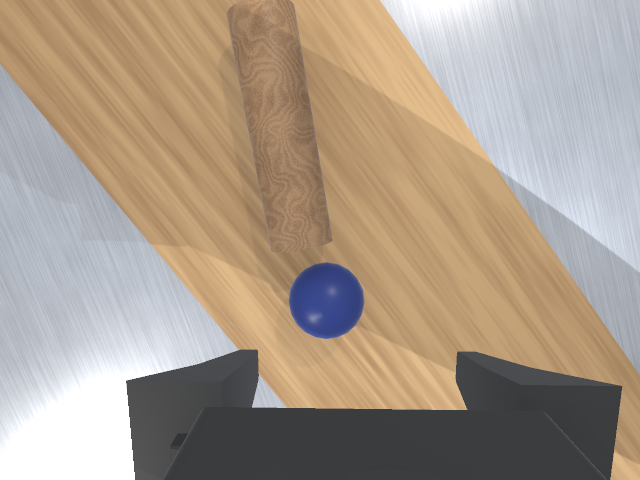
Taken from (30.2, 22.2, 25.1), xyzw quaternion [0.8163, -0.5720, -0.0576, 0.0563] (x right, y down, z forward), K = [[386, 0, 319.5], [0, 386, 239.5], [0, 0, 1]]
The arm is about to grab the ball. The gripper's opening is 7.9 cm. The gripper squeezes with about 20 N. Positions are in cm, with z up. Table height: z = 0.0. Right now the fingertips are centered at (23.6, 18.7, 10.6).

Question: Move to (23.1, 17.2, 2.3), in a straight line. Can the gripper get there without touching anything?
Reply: No
